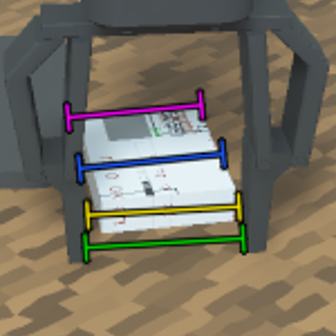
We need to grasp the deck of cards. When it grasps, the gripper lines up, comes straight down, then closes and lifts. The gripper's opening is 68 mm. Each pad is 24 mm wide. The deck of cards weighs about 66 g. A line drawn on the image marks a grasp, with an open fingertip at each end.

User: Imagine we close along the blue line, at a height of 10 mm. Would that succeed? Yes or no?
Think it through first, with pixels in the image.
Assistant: Open fingertips: (79, 168) and (223, 153)
Way in: clear.
The fingers overlap it by 6 mm from their tips.
Width at the pads: 59 mm
Once gripped, the pads press on it head-on.
Weight: about 66 g
Center of mass: (152, 165), 0 mm horizontally from the middle of where it's gripped
The pads can hold that.
Answer: Yes
